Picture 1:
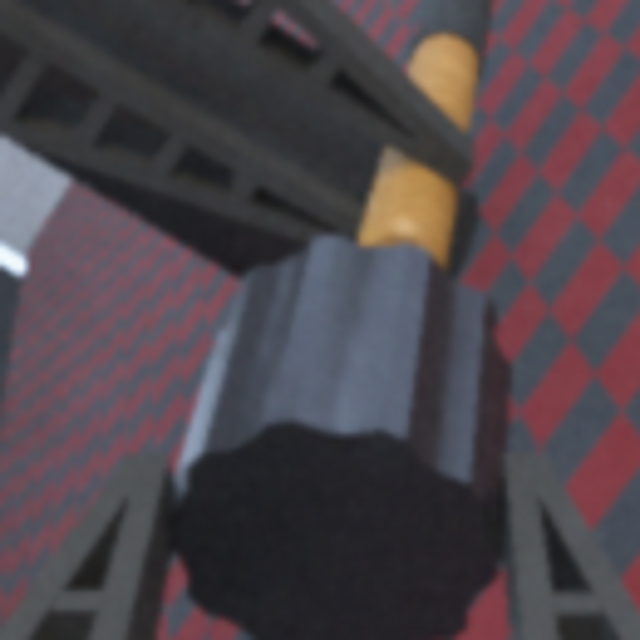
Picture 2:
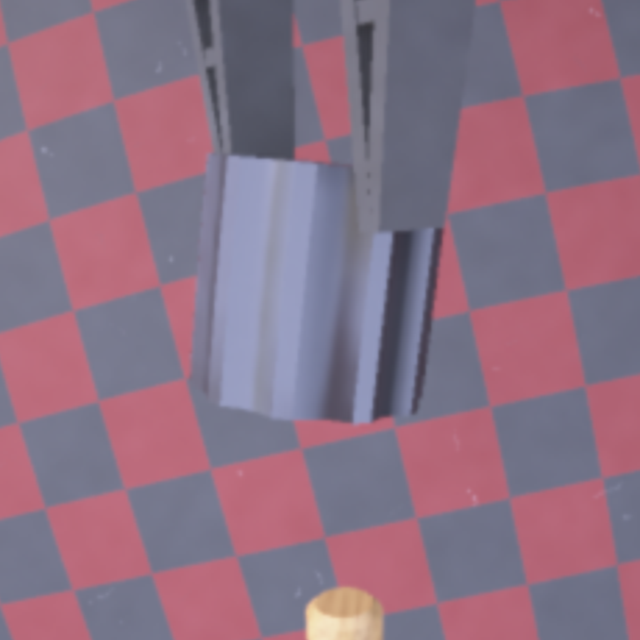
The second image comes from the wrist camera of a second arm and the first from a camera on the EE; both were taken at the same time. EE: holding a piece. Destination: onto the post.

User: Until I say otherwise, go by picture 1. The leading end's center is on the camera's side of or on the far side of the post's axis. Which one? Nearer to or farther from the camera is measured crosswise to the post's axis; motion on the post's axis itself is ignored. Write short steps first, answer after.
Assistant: Picture 1: leading end at (364, 359), post at (398, 265)
Picture 2: leading end at (306, 389), post at (343, 602)
Let g be the gap along the axis, d the offset away from picture 1's camera, and s the offset to the right in picture 1
s ≈ -1.0 mm
In picture 1 it looks 7.8 mm out along the axis: 0.42 g + 0.91 d + 0.01 s = 7.8
In picture 2 it looks 21.0 mm out along the axis: 0.85 g + 0.16 d + 0.5 s = 21.0
Solving: g = 25.9 mm, d = -3.4 mm
Answer: camera's side

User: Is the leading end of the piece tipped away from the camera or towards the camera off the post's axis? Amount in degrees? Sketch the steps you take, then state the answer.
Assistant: Leading end at (364, 359)
20 mm back along its center line: (333, 529)
If it were straight, that would be at (330, 492)
The difference has a component of 37.5 px away from the camera
At about 12.13 px/mm, that's 37.5 / 12.13 = 3.1 mm
Its tail end leans asin(3.1 / 20) = 9° that way, so its leading end points towards the camera
Answer: 9 degrees towards

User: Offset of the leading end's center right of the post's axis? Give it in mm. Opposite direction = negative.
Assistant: -1.0
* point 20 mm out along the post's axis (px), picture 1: (375, 363)
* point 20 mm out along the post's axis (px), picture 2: (337, 437)
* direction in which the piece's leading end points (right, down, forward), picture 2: [-0.12, 0.93, 0.33]
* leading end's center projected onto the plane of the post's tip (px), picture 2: (318, 612)
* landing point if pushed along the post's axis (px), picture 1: (396, 231)

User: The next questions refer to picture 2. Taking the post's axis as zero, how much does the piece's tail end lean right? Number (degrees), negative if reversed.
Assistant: 8

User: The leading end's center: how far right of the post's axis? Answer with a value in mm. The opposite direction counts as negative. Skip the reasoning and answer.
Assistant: -2.9

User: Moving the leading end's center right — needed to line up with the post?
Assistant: yes
